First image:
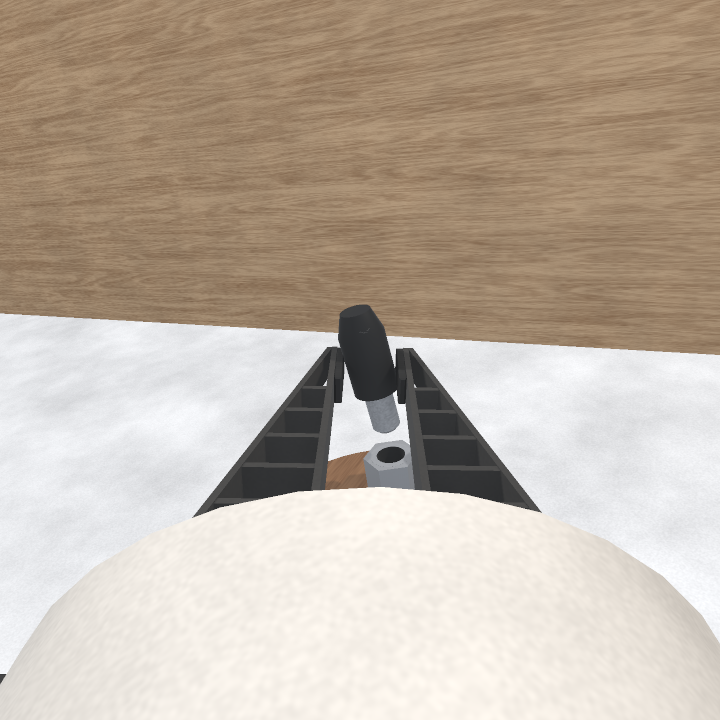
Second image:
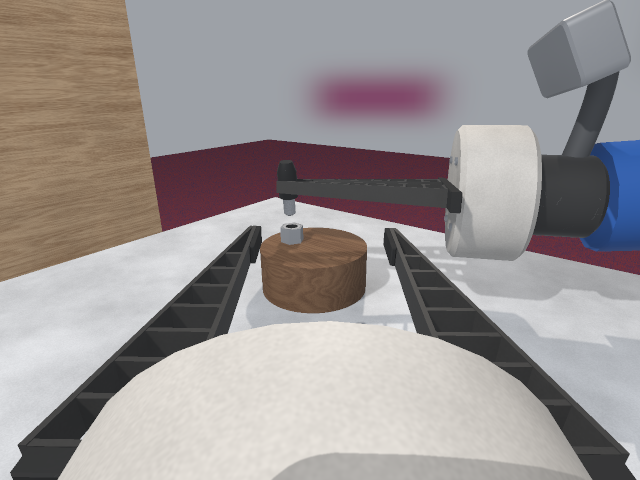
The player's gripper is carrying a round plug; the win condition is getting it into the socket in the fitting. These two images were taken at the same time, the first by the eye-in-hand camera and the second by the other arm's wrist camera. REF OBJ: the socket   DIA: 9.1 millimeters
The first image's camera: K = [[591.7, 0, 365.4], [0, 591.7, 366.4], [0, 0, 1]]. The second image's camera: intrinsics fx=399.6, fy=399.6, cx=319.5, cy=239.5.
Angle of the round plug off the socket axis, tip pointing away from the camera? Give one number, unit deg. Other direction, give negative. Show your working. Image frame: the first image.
Tip at (387, 427)
30 mm back along its center line: (363, 341)
If it were straight, that would be at (375, 339)
The difference has a component of 0.4 px away from the camera
At about 1.36 px/mm, that's 0.4 / 1.36 = 0.3 mm
Its back end leans asin(0.3 / 30) = 1° that way, so its tip points towards the camera
Answer: -1
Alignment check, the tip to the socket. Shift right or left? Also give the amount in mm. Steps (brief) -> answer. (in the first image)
Tip at (387, 427), socket at (390, 454)
Gap along the axis ≈ 9.4 mm
Pushed straight in, it lands at (390, 452)
Its miss has a component of 0.3 px right
Scale that way ≈ 3.15 px/mm
Offset = 0.3 / 3.15 = 0.1 mm
Answer: Left, 0.1 mm
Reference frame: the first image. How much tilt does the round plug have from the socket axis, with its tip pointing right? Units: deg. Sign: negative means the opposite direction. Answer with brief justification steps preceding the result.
Tip at (387, 427)
30 mm back along its center line: (363, 341)
If it were straight, that would be at (375, 339)
The difference has a component of 11.9 px left
At about 3.46 px/mm, that's 11.9 / 3.46 = 3.4 mm
Its back end leans asin(3.4 / 30) = 7° that way, so its tip points right
Answer: 7
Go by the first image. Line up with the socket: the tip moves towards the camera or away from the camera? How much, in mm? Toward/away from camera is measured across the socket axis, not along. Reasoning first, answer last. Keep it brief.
The first image: tip at (387, 427), socket at (390, 454)
The second image: tip at (290, 214), socket at (291, 226)
Let g be the gap along the axis, d the offset away from the first image's camera, and s the offset to the right in the first image
s ≈ 0.1 mm
In the first image it looks 8.3 mm out along the axis: 0.83 g + 0.56 d = 8.3
In the second image it looks -1.0 mm across the axis (right is positive): -0.97 d + 0.25 s = -1.0
Solving: g = 9.3 mm, d = 1.1 mm
Answer: Towards, 1.1 mm
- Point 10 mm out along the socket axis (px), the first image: (387, 427)
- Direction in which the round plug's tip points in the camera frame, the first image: [0.25, 0.87, 0.42]
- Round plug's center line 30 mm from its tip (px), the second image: (286, 175)
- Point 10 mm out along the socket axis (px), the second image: (291, 213)
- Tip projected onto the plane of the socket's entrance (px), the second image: (290, 226)
